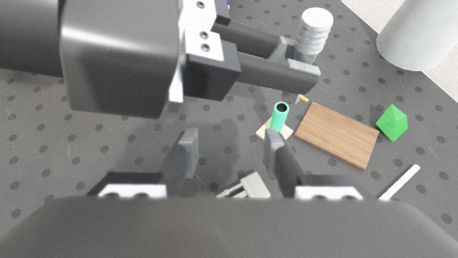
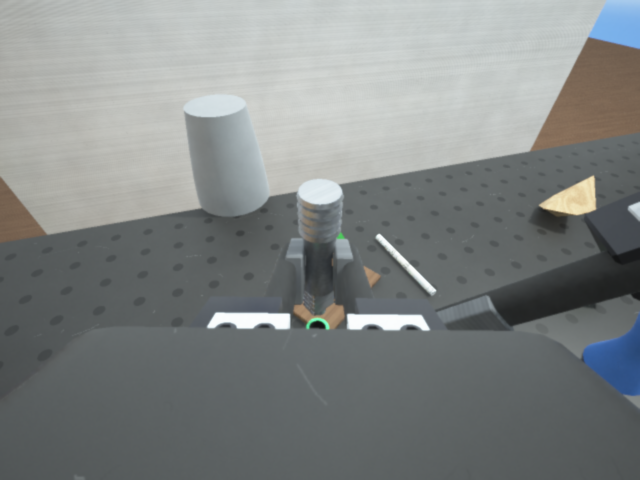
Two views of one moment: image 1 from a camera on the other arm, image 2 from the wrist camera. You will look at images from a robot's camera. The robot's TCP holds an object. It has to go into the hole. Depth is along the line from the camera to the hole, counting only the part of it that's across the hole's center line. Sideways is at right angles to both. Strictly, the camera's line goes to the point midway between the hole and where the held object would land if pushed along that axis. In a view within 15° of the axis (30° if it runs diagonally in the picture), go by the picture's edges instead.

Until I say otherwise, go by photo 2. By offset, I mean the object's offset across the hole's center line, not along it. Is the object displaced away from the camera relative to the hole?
Yes
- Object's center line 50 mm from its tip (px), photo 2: x=319, y=239
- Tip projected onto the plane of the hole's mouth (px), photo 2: x=318, y=319
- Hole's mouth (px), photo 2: x=317, y=327
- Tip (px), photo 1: x=290, y=100
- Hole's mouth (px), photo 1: x=281, y=107
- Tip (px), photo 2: x=318, y=309
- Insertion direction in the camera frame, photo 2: [-0.01, 0.73, 0.69]
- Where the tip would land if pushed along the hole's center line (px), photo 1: x=287, y=107
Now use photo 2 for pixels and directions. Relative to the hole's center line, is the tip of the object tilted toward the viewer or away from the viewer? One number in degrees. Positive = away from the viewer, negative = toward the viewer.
0
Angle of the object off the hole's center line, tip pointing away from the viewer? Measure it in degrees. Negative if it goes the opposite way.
0
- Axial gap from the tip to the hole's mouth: 9 mm
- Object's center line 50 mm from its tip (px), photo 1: x=305, y=52
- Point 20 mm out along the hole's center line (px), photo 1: x=286, y=92
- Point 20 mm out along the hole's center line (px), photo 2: x=317, y=305
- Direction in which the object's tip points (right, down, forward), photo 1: [0.02, 0.48, 0.88]
